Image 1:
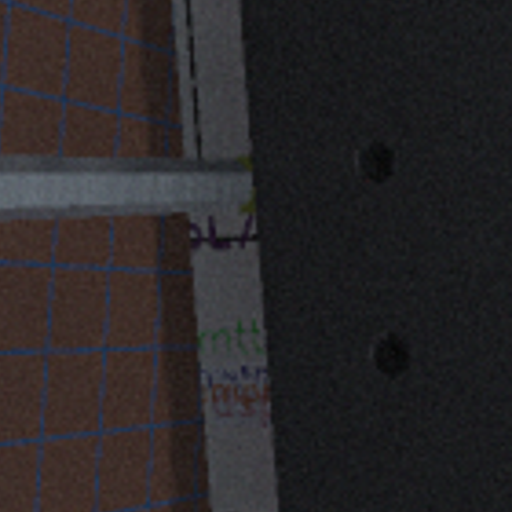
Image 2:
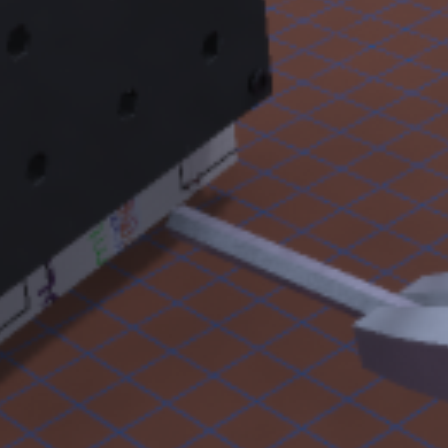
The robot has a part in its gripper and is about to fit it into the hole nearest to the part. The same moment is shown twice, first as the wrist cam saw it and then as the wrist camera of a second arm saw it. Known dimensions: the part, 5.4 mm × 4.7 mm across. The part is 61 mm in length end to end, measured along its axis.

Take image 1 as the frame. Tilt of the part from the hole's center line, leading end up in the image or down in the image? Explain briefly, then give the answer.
Leading end at (234, 184)
30 mm back along its center line: (17, 187)
If it were straight, that would be at (26, 220)
The difference has a component of 33.4 px up in the image
At about 11.99 px/mm, that's 33.4 / 11.99 = 2.8 mm
Its tail end leans asin(2.8 / 30) = 5° that way, so its leading end points down in the image
Answer: Down
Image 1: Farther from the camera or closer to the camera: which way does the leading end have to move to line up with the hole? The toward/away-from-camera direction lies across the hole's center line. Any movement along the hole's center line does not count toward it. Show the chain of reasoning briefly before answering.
Image 1: leading end at (234, 184), hole at (374, 162)
Image 2: leading end at (175, 220), hole at (37, 168)
Let g be the gap along the axis, d the offset away from image 1's camera, and s the offset downward in image 1
s ≈ -0.2 mm
In image 1 it looks 14.7 mm out along the axis: 0.47 g + 0.88 d = 14.7
In image 2 it looks 23.2 mm out along the axis: 0.79 g + 0.43 d + 0.44 s = 23.2
Solving: g = 28.7 mm, d = 1.4 mm
Answer: Closer
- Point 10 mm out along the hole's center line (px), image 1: (334, 169)
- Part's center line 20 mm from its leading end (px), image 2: (274, 262)
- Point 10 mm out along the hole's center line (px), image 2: (83, 183)
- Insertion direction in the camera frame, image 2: [-0.72, -0.19, 0.67]
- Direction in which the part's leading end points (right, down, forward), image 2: [-0.66, -0.24, 0.71]
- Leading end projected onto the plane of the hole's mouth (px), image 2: (38, 175)
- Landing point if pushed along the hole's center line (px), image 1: (365, 162)
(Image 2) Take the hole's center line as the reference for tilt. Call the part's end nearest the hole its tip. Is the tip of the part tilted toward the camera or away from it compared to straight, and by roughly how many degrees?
Away from the camera, 3°
